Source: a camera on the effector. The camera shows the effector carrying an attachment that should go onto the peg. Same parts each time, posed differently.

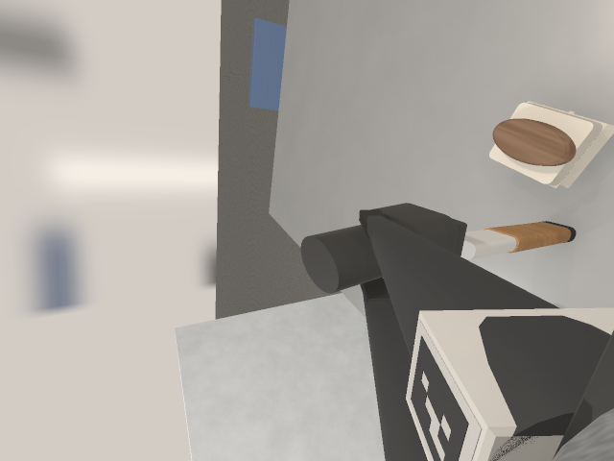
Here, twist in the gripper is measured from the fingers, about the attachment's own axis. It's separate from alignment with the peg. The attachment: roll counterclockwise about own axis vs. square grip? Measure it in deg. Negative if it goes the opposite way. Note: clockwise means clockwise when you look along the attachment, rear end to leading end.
0.1
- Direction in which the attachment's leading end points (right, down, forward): [0.89, -0.18, 0.43]

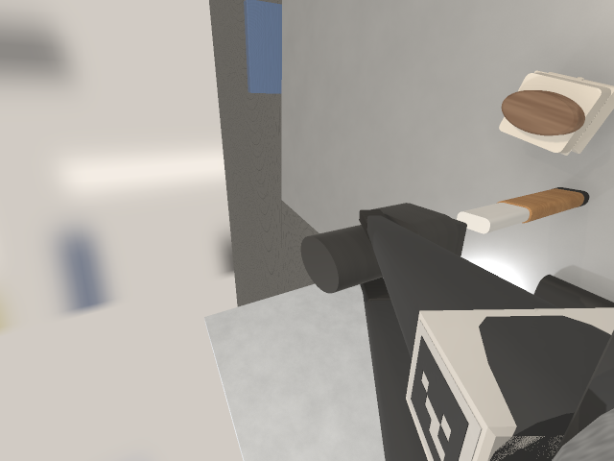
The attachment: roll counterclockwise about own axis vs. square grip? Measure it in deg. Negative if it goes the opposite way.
0.0
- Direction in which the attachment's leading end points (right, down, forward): [0.89, -0.18, 0.43]

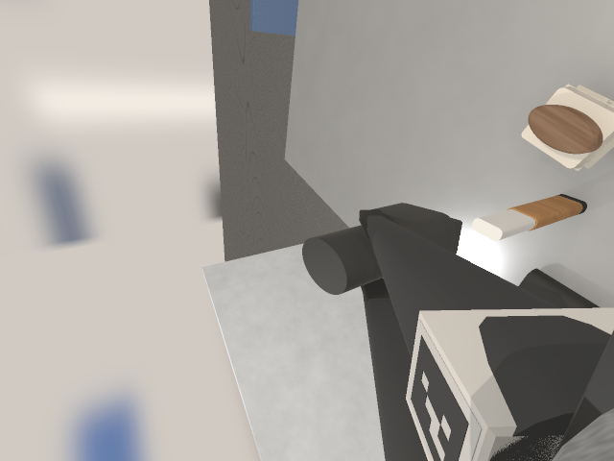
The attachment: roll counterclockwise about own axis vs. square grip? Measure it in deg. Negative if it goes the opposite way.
1.1
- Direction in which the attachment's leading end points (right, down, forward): [0.84, -0.20, 0.50]

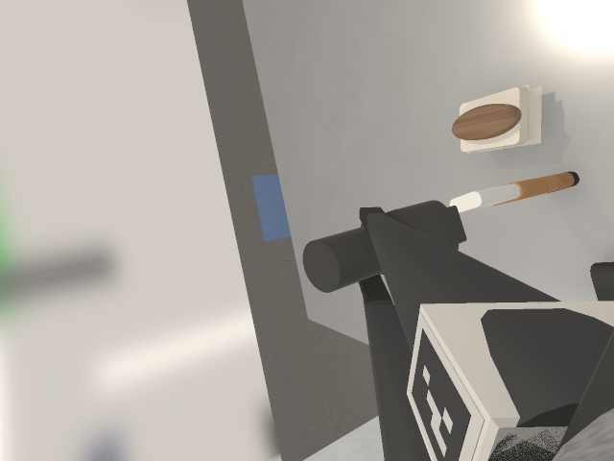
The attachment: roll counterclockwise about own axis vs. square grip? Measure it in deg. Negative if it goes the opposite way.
28.8
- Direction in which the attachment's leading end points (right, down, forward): [0.87, -0.22, 0.44]

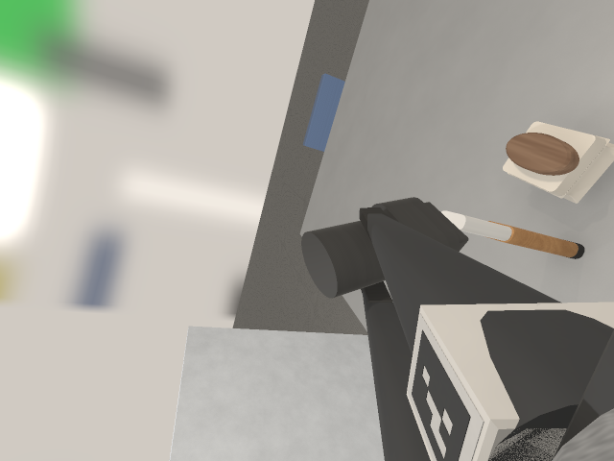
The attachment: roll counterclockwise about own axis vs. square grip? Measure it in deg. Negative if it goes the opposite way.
-25.2
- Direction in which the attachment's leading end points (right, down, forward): [0.89, -0.18, 0.43]

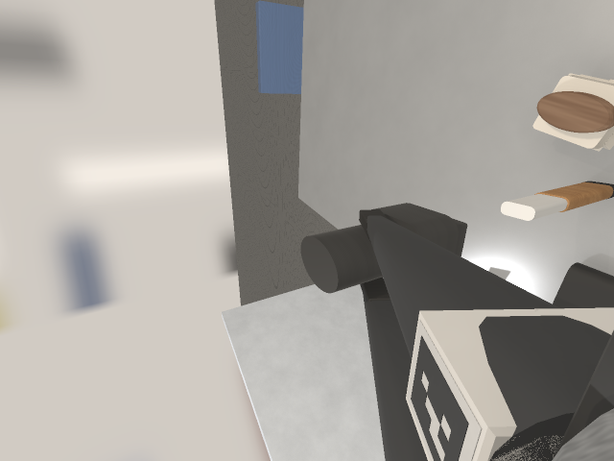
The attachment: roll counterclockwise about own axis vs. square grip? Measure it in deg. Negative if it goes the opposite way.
0.0
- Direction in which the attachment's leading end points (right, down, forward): [0.89, -0.18, 0.42]
